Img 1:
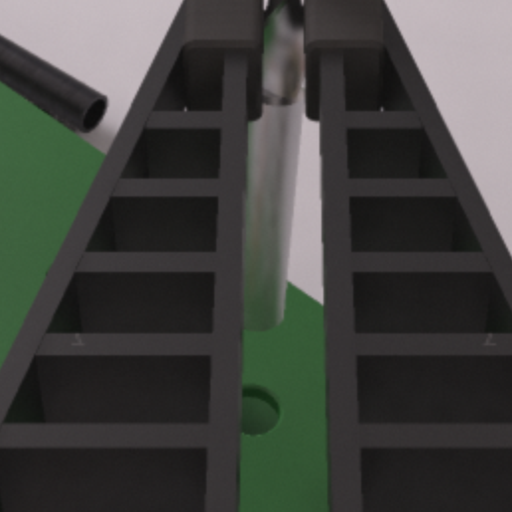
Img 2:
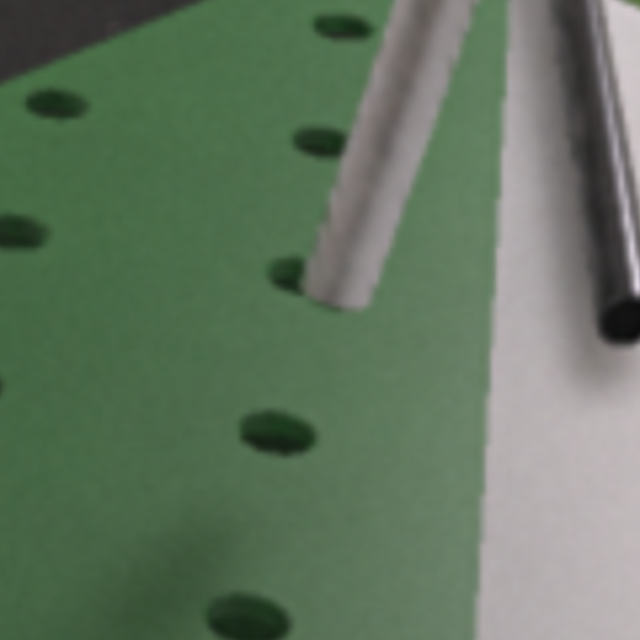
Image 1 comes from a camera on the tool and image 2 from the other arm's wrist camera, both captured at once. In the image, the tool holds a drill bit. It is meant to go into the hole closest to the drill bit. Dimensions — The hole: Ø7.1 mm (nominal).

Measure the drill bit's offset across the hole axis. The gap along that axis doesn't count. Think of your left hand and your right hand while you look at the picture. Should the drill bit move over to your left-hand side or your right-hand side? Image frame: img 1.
It should move over to the right-hand side.
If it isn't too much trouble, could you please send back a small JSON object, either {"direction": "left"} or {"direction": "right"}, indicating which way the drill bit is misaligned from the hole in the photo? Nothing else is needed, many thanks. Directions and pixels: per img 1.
{"direction": "left"}
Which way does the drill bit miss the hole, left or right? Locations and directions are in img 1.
left
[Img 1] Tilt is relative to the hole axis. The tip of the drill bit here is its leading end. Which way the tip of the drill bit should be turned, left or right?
It should be turned to the left.
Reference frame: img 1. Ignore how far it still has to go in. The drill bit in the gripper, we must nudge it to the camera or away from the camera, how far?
To the camera, 4 mm.
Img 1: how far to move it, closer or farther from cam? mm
closer, 4 mm
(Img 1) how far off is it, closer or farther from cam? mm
farther, 4 mm
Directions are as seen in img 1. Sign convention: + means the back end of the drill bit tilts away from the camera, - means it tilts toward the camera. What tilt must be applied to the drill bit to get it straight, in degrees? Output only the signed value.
-10
